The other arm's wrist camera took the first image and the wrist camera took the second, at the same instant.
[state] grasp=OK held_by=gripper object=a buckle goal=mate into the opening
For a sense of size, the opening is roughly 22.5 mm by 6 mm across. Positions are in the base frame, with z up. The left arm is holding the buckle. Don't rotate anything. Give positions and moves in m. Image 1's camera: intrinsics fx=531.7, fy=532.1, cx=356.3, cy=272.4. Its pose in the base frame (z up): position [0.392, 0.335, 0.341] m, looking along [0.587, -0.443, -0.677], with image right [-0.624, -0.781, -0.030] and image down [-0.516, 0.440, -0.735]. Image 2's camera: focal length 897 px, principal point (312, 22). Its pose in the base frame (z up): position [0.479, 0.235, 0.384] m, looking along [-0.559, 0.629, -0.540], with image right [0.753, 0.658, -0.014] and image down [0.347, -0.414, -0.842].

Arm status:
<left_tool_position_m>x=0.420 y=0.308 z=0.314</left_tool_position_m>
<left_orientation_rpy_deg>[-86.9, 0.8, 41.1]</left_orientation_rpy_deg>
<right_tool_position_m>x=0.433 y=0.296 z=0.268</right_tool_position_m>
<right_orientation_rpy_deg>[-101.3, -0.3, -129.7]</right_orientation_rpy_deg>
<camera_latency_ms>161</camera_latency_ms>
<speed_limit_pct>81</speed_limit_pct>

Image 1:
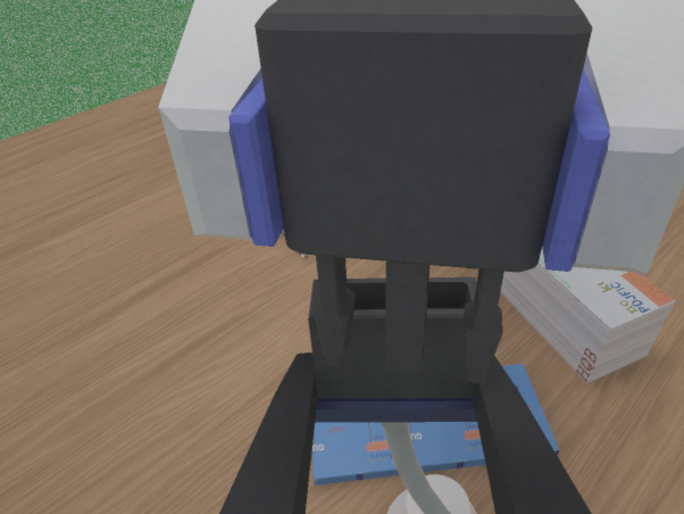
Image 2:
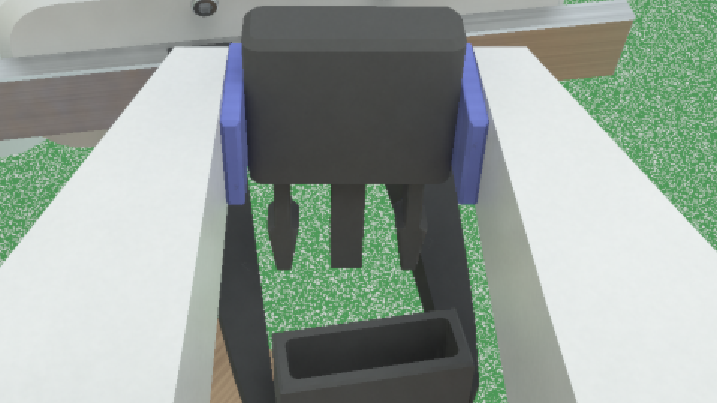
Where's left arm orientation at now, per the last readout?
[-86.9, 0.8, 41.1]

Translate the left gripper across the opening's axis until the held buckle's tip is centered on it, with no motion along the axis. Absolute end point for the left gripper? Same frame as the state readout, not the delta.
x=0.431 y=0.300 z=0.313
